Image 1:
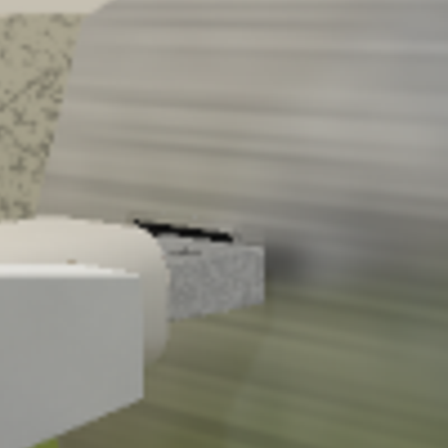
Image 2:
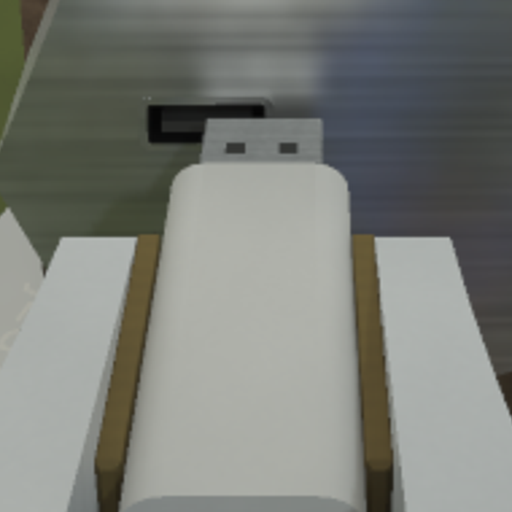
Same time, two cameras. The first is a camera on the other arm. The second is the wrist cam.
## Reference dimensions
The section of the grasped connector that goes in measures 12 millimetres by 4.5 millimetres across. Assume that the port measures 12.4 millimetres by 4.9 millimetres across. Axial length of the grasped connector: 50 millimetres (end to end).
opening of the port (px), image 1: (181, 254)
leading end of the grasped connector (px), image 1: (215, 267)
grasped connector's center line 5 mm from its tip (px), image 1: (170, 275)
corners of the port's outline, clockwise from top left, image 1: (132, 219), (232, 233), (233, 291), (133, 273)
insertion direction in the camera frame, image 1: [0.68, -0.10, 0.73]
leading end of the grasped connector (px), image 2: (263, 135)
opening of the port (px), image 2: (206, 123)
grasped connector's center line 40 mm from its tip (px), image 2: (248, 436)
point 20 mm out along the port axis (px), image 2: (199, 247)
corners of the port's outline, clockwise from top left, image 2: (146, 104), (265, 103), (264, 143), (147, 143)
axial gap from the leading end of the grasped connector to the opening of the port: 1.9 mm
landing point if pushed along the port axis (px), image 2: (263, 125)
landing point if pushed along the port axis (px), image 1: (231, 264)
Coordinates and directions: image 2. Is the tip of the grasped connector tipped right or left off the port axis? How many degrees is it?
right, 3 degrees
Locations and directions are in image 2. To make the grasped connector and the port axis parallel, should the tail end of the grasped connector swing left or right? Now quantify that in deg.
right, 3 degrees
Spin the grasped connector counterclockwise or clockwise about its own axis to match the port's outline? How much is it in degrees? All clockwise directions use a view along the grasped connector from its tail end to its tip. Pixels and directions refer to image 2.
clockwise, 1 degree
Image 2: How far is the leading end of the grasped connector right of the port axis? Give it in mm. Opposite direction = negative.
6.1
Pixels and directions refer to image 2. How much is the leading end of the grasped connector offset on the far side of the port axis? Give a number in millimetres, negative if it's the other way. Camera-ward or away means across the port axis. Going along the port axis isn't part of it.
0.1
